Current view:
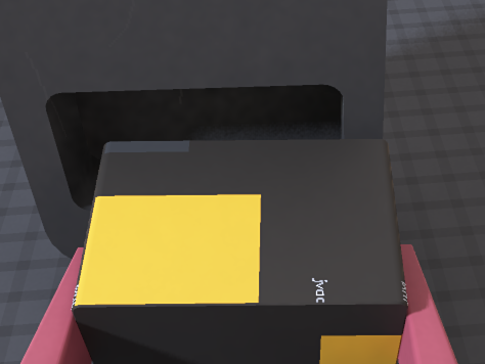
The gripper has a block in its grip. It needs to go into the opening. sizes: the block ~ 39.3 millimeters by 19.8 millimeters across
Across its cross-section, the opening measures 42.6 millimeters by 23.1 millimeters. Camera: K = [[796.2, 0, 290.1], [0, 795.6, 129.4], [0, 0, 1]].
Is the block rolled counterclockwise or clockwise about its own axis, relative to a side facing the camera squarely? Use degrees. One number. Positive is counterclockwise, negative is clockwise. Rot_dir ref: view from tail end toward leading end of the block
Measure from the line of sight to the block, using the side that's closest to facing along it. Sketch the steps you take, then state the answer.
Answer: Across its leading end, its midline runs from (114, 185) to (383, 182)
Square to the camera, that would run from (113, 180) to (382, 188)
So it's rolled about 4° counterclockwise
Answer: 4

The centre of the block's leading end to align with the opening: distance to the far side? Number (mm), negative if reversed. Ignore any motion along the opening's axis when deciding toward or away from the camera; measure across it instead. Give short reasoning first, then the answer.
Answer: Leading end at (248, 184), opening at (200, 152)
Gap along the axis ≈ 4.4 mm
Pushed straight in, it lands at (250, 164)
Its miss has a component of 6.7 px to the far side
Scale that way ≈ 5.09 px/mm
Offset = 6.7 / 5.09 = 1.3 mm
Answer: -1.3

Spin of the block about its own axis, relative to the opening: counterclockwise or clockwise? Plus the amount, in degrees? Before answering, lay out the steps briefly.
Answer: Across its leading end, its midline runs from (114, 185) to (383, 182)
Matched to the opening, that would run from (115, 188) to (383, 179)
So it's rolled about 2° clockwise
Answer: 2 degrees clockwise

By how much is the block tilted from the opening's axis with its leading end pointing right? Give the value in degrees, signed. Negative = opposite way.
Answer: -2

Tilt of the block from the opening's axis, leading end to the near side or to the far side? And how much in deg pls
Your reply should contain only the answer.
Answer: 9 degrees to the near side

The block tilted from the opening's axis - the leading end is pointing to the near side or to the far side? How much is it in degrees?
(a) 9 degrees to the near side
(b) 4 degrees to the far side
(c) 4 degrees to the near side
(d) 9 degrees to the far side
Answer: a
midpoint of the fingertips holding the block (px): (246, 264)
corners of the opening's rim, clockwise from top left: (41, 93), (343, 83), (344, 204), (75, 211)
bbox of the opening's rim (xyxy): [41, 83, 344, 211]
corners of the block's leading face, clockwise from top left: (102, 140), (389, 137), (378, 222), (124, 225)
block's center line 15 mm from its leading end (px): (245, 272)
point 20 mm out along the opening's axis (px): (185, 250)
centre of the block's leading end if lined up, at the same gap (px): (197, 171)
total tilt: 10 degrees
